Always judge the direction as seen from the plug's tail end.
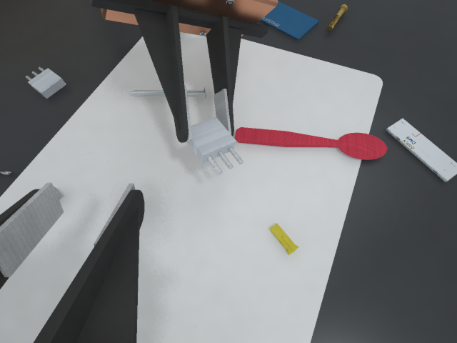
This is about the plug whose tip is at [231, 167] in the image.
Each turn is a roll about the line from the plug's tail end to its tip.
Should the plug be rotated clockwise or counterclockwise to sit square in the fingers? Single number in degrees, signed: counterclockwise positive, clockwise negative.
+13.5

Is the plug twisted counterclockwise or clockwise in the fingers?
clockwise
